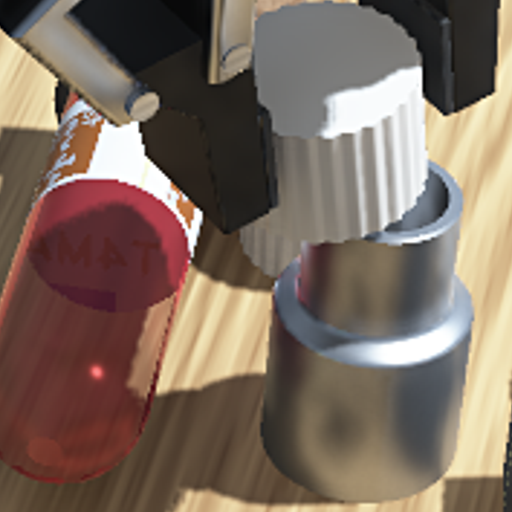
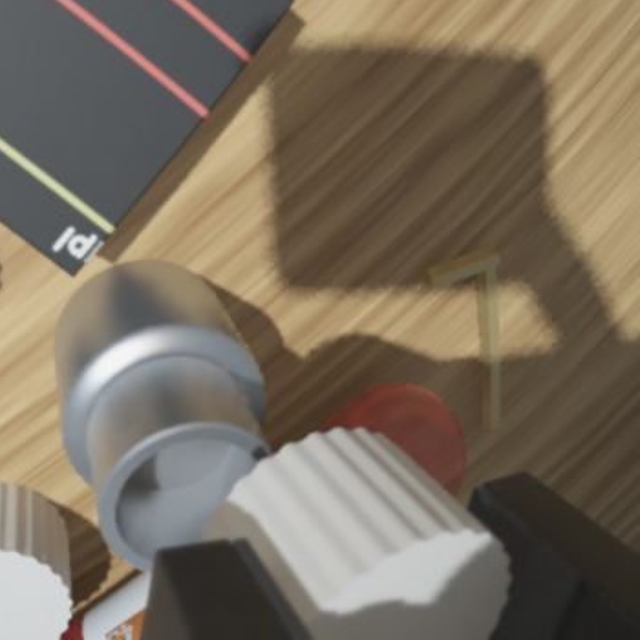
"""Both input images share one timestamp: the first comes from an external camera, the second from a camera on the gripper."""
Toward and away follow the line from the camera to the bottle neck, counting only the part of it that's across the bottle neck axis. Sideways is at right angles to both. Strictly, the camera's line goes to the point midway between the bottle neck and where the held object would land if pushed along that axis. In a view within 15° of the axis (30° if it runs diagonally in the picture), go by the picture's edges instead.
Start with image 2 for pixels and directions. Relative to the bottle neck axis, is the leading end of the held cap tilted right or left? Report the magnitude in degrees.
left, 9.9°

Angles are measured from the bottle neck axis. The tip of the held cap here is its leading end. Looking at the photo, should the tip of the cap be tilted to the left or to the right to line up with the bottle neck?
To the right.
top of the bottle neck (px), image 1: [385, 192]
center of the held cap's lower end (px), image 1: [326, 172]
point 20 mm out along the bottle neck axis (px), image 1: [397, 86]
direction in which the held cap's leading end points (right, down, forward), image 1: [0.08, 0.75, 0.66]
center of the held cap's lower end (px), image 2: [307, 538]
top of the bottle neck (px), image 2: [191, 506]
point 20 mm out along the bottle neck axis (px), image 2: [221, 612]
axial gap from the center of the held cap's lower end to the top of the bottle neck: 9.1 mm
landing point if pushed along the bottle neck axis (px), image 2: [287, 495]
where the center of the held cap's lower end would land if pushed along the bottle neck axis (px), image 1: [321, 221]

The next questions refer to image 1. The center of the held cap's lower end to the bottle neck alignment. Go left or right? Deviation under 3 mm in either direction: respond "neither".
right
